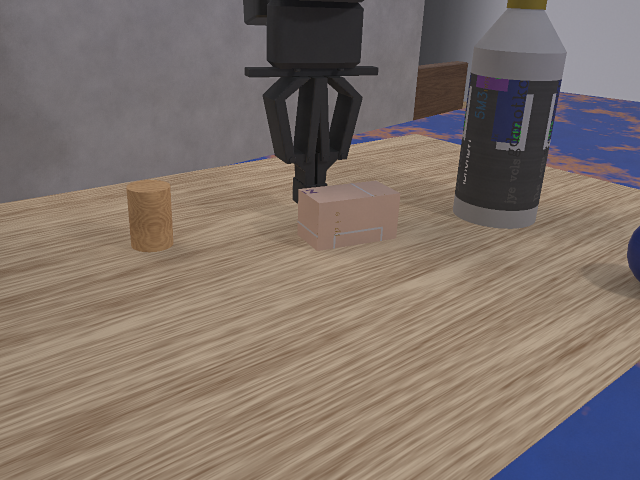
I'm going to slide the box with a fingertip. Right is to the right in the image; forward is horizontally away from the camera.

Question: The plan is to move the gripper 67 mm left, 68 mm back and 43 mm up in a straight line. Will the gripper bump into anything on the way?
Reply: No.
